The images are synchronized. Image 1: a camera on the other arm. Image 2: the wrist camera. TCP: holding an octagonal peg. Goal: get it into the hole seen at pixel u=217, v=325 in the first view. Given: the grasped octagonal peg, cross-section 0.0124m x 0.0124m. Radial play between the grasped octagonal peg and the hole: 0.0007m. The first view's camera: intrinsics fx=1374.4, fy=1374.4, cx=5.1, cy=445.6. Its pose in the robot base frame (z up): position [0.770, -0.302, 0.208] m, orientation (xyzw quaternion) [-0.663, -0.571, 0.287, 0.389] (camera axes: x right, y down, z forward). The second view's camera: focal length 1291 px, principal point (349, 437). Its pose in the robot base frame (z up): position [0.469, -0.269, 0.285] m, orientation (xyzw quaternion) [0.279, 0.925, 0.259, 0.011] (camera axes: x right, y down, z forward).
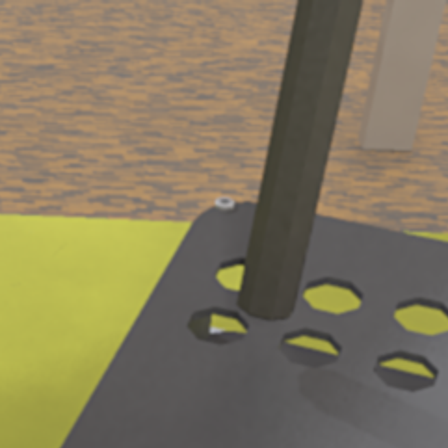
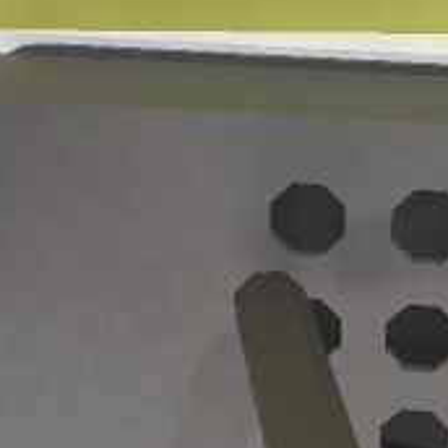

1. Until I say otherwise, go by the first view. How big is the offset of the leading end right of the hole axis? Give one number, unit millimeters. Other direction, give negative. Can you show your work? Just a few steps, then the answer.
Leading end at (264, 309), hole at (217, 325)
Gap along the axis ≈ 11.8 mm
Pushed straight in, it lands at (259, 350)
Its miss has a component of 43.9 px right
Scale that way ≈ 4.31 px/mm
Offset = 43.9 / 4.31 = 10.2 mm
So: 10.2
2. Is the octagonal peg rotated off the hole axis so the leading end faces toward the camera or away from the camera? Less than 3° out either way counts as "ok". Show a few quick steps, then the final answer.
If it were straight, the octagonal peg would be seen about 53° from end-on
It's seen about 67° from end-on
Its tail end leans 67 - 53 = 14° away from the camera, so its leading end points toward the camera
So: Toward
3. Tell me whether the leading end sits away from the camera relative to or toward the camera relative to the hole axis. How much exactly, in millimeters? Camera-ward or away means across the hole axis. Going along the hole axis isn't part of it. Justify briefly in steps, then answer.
The first view: leading end at (264, 309), hole at (217, 325)
The second view: leading end at (269, 302), hole at (307, 220)
Let g be the gap along the axis, d the offset away from the first view's camera, and s the offset to the right in the first view
s ≈ 10.2 mm
In the first view it looks 4.6 mm out along the axis: 0.79 g + 0.61 d - 0.01 s = 4.6
In the second view it looks -2.0 mm across the axis (right is positive): 0.89 d + 0.46 s = -2.0
Solving: g = 11.8 mm, d = -7.5 mm
So: Toward, 7.5 mm
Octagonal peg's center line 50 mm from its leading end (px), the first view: (311, 91)
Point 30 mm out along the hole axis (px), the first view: (230, 218)
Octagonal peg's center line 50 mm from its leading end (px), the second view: (309, 442)
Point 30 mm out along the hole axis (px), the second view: (287, 282)
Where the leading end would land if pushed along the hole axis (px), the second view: (277, 277)
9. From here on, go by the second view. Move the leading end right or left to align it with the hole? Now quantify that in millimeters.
Right, 1.9 mm
